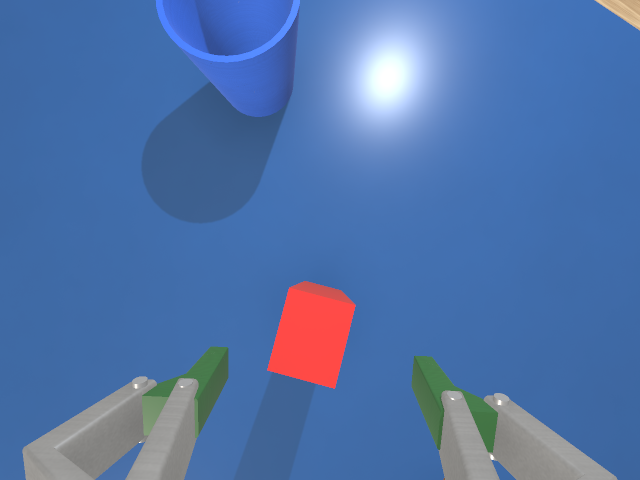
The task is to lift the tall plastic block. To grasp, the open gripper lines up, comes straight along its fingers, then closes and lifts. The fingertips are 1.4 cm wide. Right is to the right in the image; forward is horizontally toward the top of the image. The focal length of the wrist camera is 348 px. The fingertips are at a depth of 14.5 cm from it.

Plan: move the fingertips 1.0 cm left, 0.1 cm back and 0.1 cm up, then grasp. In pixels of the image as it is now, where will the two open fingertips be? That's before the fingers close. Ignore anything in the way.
[203, 366] and [388, 374]

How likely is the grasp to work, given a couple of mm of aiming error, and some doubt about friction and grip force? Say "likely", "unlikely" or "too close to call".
too close to call

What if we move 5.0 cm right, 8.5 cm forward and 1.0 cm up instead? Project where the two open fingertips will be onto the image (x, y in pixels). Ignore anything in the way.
[348, 157] and [537, 164]

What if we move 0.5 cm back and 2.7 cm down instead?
[243, 359] and [398, 366]

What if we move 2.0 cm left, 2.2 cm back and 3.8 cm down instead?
[208, 387] and [355, 394]

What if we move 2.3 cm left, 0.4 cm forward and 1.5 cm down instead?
[188, 344] and [354, 352]

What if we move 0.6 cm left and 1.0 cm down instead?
[222, 357] and [394, 364]

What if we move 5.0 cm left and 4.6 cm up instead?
[10, 403] and [276, 416]

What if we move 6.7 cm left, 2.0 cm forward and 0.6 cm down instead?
[83, 312] and [256, 320]
